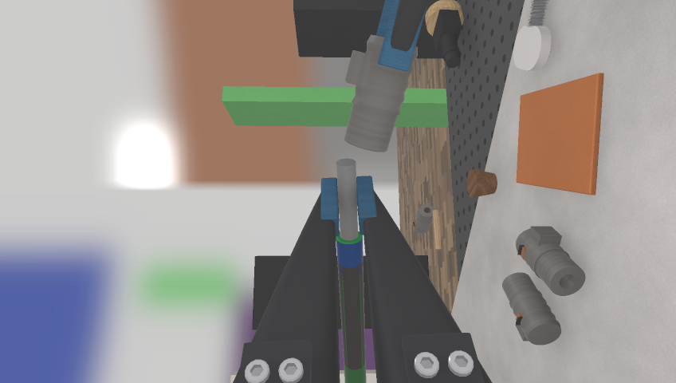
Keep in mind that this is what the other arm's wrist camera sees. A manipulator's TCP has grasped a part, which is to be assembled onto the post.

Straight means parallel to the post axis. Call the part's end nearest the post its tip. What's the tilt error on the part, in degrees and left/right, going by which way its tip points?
17° left

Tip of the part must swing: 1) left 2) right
2

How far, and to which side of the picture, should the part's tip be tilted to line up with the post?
17° to the right

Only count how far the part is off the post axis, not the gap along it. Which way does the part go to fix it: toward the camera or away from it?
Toward the camera, 5.4 mm.

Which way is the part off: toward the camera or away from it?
Away from the camera, 5.4 mm.

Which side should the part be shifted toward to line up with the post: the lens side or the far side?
the lens side

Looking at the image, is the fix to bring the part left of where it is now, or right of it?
The fix is to bring it left.

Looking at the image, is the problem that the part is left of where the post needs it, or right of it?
It's right of it.

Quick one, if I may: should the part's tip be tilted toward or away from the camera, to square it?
Away

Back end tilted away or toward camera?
away
